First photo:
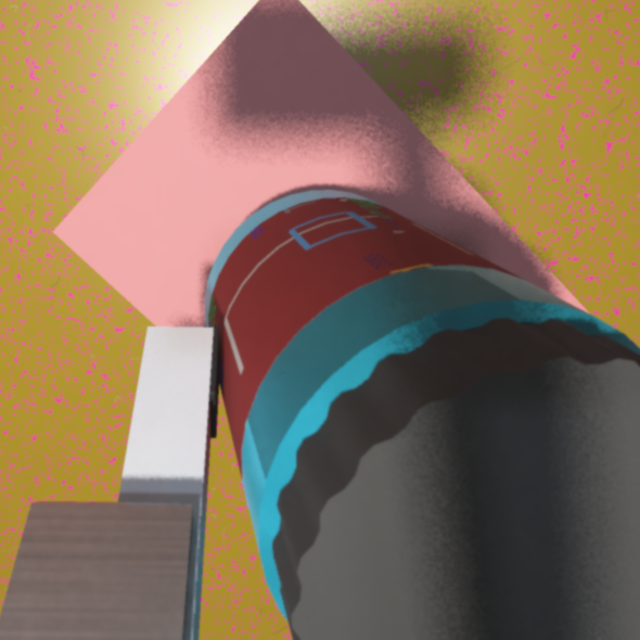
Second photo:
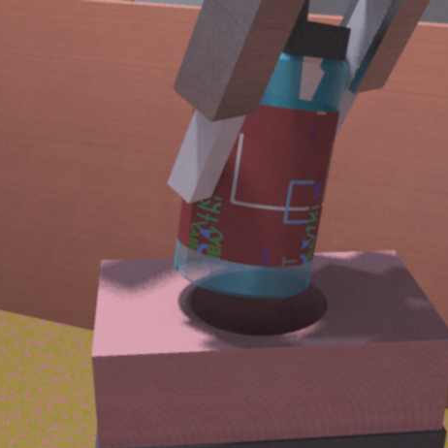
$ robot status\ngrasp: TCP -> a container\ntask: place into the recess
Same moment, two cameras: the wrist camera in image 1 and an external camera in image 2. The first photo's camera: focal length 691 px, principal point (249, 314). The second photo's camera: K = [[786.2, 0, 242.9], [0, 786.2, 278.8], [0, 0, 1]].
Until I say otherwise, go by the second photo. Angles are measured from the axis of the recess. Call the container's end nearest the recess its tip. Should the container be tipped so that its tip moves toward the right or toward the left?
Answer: Its tip should move toward the right.
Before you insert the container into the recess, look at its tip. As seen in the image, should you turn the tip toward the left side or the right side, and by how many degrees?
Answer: The right side, 7.2 degrees
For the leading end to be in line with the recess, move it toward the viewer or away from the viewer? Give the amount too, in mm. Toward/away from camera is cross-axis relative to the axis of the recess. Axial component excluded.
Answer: away, 1 mm
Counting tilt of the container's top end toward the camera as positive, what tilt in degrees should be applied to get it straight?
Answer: 8.8°
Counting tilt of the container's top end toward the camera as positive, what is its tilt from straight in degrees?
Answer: -8.8°
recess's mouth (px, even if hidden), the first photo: (336, 308)
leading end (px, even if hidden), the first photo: (316, 302)
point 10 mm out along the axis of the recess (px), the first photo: (338, 320)
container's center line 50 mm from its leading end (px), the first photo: (379, 384)
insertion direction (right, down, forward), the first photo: [0.06, -0.31, 0.95]
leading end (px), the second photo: (241, 276)
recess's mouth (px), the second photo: (258, 300)
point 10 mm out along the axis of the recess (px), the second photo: (259, 279)
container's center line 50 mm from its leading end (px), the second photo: (259, 158)
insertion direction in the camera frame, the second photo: [-0.02, 0.89, 0.45]
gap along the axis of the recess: 12 mm
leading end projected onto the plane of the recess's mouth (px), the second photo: (240, 301)
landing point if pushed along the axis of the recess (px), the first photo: (315, 289)
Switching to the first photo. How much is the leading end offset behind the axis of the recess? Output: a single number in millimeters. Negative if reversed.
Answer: -6
